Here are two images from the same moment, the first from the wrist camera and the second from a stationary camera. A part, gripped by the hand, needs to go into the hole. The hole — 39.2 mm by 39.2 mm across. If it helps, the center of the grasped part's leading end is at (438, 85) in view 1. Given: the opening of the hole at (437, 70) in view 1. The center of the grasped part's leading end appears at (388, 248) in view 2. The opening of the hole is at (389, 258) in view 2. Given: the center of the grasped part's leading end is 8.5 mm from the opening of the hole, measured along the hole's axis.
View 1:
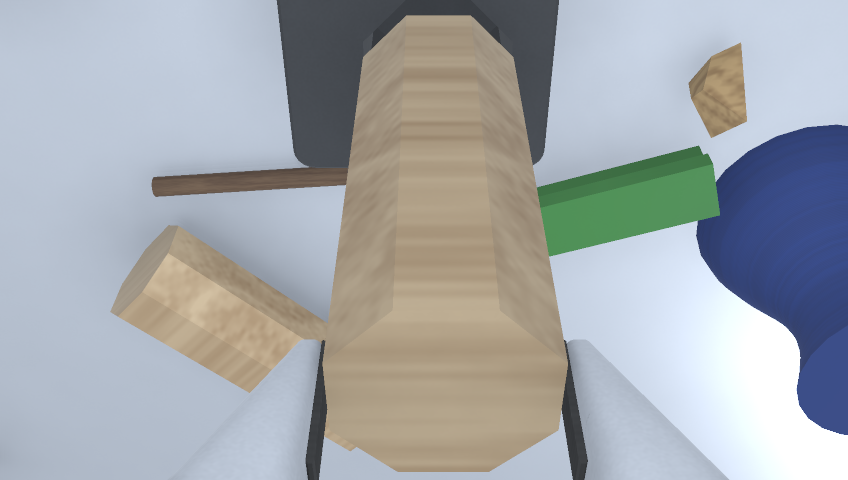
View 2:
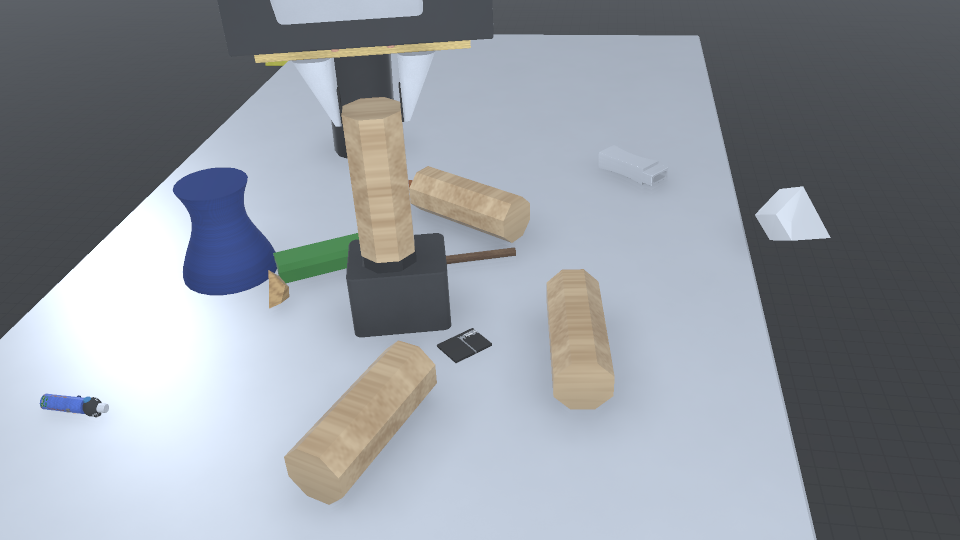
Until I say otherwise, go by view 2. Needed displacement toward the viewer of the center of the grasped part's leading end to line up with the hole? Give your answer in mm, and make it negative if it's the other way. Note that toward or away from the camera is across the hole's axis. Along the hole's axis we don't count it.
0
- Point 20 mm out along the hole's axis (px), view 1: (438, 107)
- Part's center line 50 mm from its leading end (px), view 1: (440, 195)
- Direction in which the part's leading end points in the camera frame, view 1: [0.00, -0.61, 0.79]
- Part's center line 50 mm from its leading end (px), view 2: (380, 186)
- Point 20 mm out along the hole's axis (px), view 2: (386, 234)
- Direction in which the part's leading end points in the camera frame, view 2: [0.04, 0.84, 0.55]
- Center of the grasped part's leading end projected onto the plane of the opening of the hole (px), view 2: (389, 258)
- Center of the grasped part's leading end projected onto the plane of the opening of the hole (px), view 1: (437, 70)
